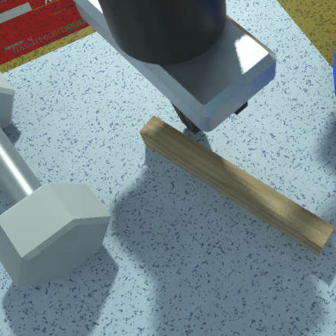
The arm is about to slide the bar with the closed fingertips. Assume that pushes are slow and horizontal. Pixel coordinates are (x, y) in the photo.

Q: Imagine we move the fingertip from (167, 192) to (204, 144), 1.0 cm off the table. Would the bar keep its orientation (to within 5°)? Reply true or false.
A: false
